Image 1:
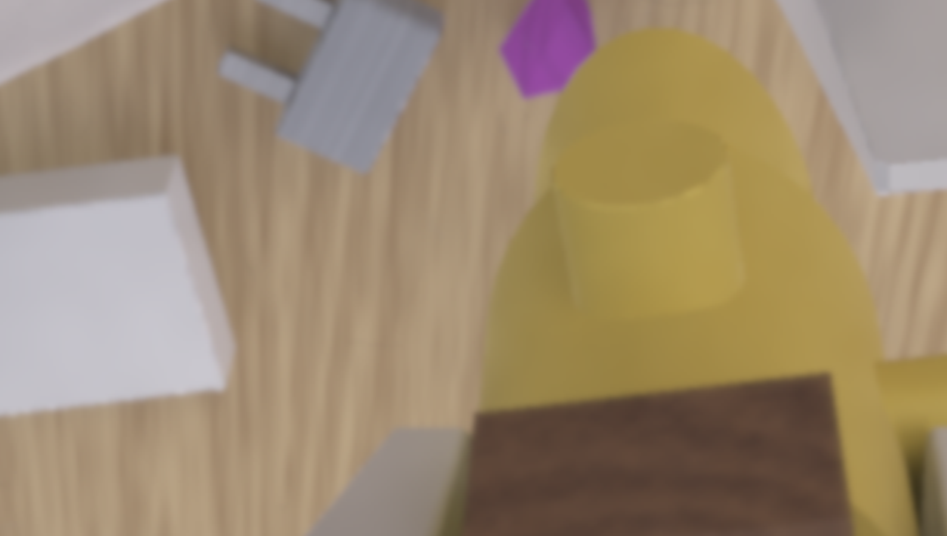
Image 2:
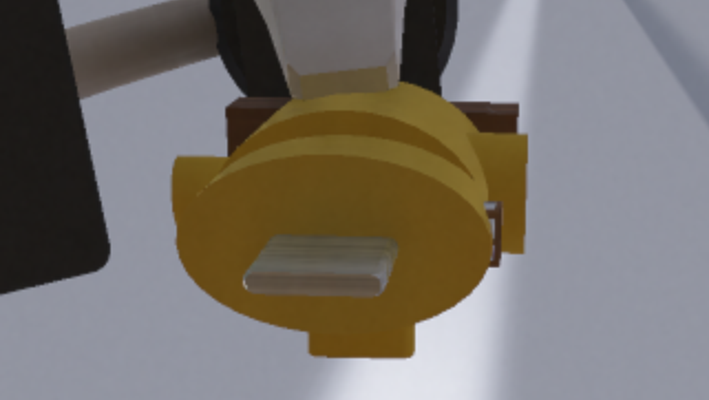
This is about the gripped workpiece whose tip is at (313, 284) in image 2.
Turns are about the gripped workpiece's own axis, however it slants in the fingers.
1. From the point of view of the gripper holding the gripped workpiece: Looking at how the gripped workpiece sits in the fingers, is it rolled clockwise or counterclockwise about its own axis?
Counterclockwise
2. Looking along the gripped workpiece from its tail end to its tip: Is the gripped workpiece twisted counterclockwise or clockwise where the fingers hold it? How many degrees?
6° counterclockwise
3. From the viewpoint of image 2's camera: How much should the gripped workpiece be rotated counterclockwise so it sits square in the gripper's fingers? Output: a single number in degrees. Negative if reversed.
6
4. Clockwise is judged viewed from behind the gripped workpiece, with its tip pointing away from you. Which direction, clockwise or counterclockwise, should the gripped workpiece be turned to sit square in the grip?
Clockwise
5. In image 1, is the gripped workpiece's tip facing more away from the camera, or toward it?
Away
